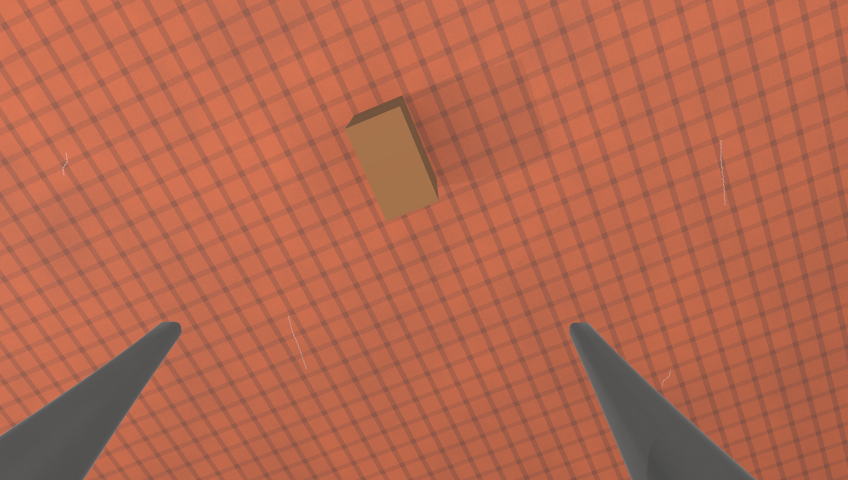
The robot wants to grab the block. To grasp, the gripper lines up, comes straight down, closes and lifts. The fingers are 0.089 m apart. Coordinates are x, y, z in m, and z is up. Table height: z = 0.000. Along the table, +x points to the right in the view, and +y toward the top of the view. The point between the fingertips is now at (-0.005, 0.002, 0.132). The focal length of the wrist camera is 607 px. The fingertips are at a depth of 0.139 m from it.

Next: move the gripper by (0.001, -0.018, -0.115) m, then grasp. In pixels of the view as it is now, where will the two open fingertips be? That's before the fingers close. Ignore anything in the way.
(291, 234) and (505, 235)

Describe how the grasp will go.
The fingers miss it, and close on air.

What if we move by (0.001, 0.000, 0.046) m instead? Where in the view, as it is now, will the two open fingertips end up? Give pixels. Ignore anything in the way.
(75, 470) and (640, 470)

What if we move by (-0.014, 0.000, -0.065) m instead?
(212, 234) and (482, 234)
